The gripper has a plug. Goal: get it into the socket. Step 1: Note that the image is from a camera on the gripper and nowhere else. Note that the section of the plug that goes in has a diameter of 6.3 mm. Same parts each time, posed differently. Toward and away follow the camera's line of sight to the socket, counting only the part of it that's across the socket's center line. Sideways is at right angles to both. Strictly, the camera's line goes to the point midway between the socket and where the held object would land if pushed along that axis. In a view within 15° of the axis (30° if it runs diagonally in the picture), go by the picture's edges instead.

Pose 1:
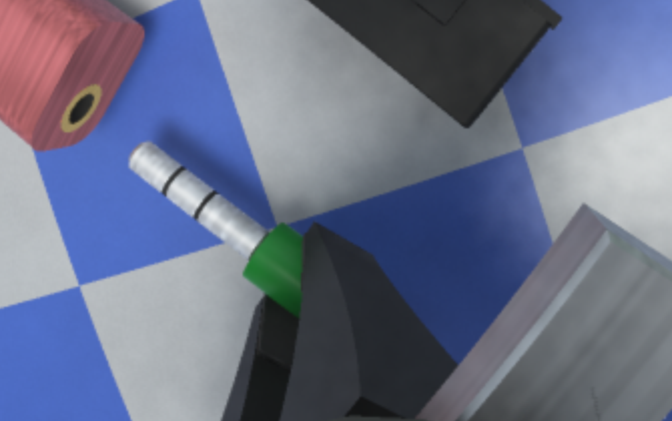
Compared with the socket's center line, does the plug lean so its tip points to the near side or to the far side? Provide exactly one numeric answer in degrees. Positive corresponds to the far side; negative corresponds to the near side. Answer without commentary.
0
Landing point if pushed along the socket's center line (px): (81, 108)
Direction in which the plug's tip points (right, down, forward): [-0.80, -0.57, 0.19]
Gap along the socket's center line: 15 mm

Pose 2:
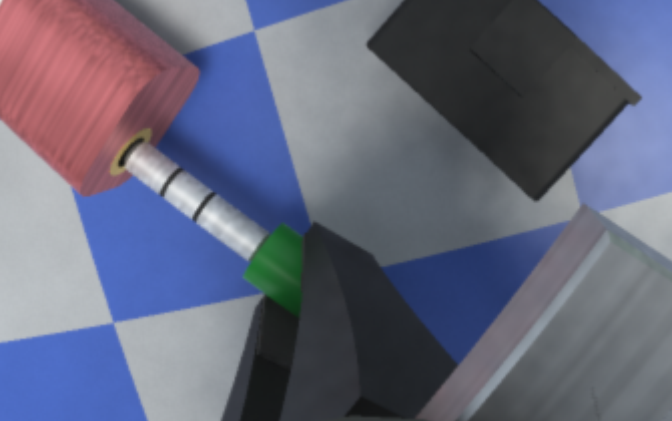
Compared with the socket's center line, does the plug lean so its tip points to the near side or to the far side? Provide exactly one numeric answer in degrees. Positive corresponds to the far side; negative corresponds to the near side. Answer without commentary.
-1
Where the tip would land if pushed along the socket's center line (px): (131, 151)
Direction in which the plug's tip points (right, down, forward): [-0.81, -0.57, 0.14]
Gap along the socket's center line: 0 mm

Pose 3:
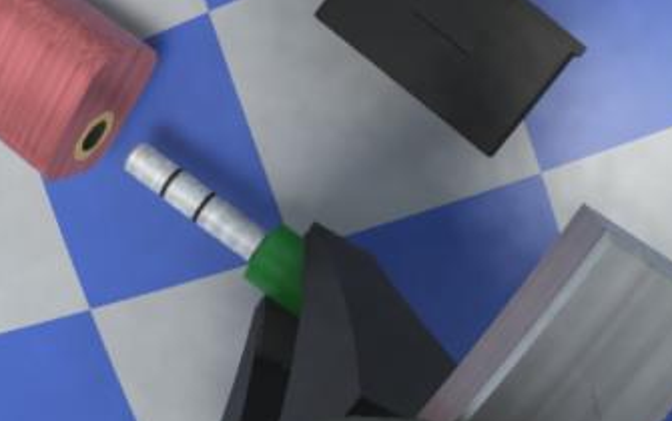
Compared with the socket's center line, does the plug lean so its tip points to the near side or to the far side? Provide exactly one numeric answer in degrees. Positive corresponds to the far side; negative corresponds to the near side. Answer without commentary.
0
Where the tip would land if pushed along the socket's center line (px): (98, 127)
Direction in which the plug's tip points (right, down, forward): [-0.81, -0.56, 0.15]
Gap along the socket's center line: 8 mm

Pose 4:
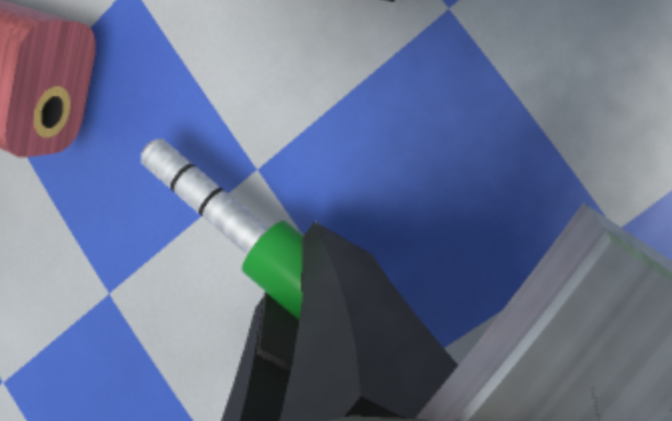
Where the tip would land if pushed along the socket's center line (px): (52, 111)
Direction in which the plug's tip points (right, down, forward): [-0.76, -0.57, 0.32]
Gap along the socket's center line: 26 mm

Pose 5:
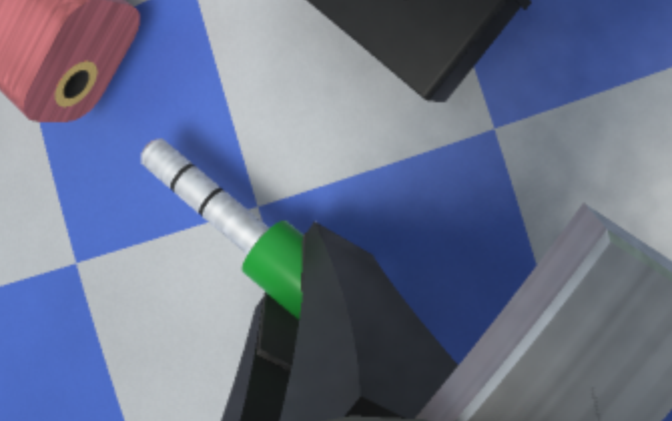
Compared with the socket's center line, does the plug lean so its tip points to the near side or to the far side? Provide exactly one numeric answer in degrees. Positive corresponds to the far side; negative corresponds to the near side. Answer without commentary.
0
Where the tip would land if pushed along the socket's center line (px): (76, 84)
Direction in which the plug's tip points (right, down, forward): [-0.76, -0.57, 0.32]
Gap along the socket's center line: 23 mm

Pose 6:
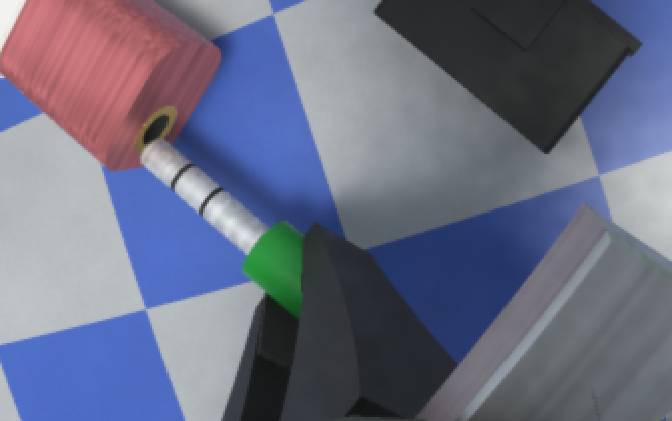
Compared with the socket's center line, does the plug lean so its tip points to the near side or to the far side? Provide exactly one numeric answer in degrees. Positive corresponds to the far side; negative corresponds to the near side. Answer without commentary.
3
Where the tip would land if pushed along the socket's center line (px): (146, 145)
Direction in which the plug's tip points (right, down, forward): [-0.76, -0.57, 0.32]
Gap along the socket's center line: 1 mm

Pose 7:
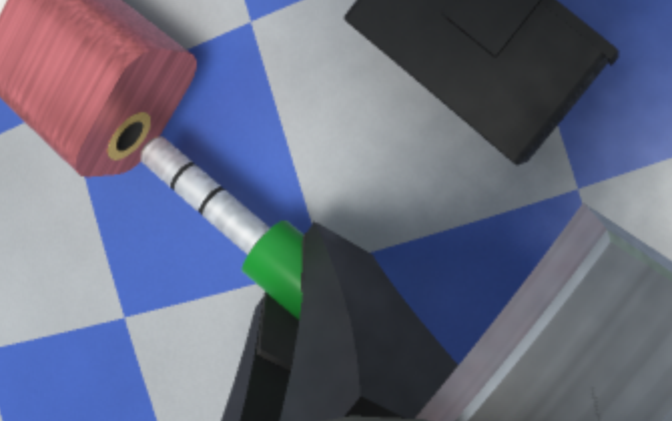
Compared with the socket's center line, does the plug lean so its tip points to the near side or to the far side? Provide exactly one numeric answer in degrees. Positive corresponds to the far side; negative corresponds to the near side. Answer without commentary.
-1
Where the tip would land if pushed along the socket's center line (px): (136, 135)
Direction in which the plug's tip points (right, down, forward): [-0.75, -0.58, 0.30]
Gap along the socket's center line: 4 mm

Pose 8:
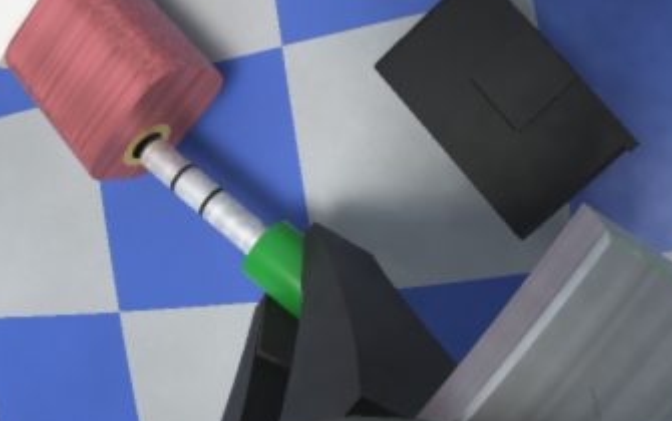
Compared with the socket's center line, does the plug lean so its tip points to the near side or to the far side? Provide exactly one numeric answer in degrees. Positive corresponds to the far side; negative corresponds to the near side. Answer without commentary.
2
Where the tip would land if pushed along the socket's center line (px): (146, 145)
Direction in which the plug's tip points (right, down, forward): [-0.76, -0.57, 0.32]
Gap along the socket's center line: 1 mm
